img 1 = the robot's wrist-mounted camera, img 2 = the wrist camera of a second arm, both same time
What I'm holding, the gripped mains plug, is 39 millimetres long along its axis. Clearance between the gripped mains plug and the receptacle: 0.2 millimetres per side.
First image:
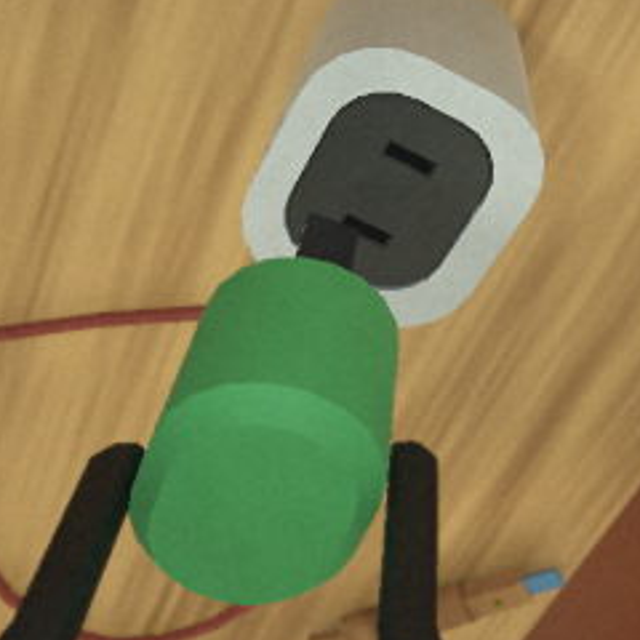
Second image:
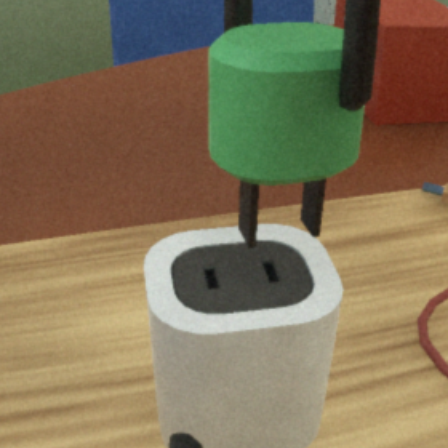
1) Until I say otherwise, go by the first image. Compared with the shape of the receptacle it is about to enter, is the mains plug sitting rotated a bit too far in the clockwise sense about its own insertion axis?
No

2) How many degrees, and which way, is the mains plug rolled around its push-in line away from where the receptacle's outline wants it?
6° counterclockwise.

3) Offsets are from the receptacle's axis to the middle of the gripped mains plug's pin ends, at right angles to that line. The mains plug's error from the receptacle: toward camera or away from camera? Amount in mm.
Away from camera, 4 mm.

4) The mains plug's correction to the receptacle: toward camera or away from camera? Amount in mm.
Toward camera, 4 mm.

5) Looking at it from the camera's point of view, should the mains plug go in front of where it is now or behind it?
front

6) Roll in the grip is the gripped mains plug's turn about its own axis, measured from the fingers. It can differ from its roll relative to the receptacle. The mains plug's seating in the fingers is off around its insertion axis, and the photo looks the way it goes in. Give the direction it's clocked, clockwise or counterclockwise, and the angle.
clockwise, 23°

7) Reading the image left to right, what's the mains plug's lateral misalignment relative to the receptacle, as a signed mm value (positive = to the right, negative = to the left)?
-8 mm

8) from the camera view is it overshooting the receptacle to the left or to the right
to the left

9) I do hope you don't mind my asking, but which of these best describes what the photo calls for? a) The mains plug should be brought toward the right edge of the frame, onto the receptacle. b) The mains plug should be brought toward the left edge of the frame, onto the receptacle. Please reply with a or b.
a
